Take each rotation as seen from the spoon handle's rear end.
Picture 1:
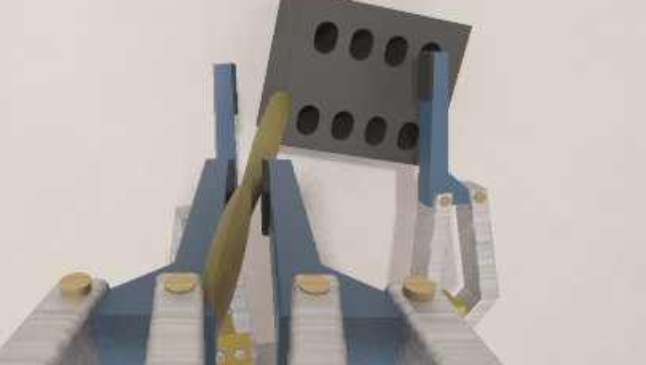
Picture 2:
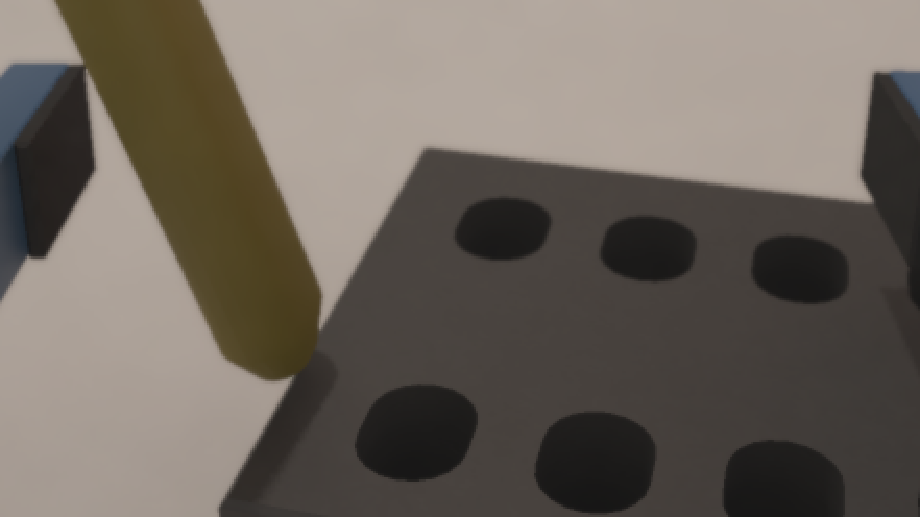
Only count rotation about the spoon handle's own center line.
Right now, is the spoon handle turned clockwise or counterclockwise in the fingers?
Clockwise
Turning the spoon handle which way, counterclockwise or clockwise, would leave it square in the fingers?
Counterclockwise
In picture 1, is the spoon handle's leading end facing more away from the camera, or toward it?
Away
